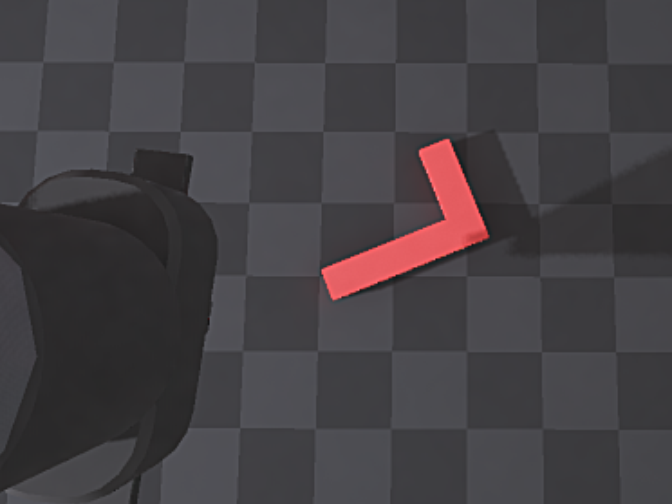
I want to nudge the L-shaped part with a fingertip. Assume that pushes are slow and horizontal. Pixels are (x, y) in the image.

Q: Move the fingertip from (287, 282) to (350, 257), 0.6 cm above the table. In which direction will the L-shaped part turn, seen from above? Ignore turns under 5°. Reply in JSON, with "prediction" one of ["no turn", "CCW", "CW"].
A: {"prediction": "no turn"}

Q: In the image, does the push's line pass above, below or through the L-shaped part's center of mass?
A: Through it

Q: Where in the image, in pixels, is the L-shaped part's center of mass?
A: (419, 230)
